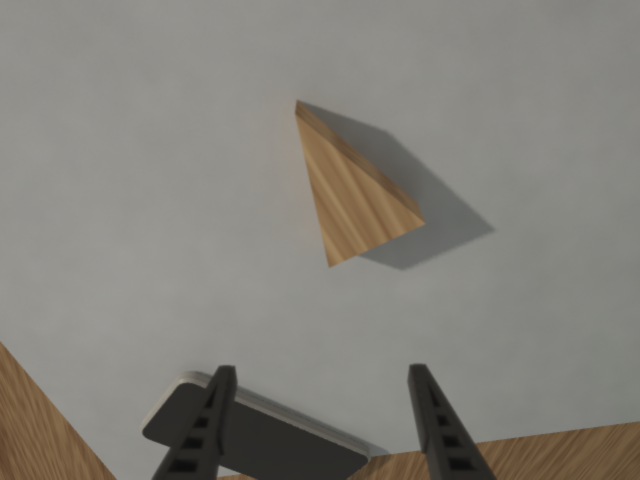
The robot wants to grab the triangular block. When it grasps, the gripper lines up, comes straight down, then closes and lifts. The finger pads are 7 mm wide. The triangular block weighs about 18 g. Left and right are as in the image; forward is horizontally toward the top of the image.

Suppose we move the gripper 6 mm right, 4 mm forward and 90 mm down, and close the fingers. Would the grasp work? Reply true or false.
false

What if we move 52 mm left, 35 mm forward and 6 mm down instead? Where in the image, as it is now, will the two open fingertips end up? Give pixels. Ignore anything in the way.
(16, 258) and (209, 256)

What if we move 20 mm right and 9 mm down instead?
(310, 350) and (472, 349)
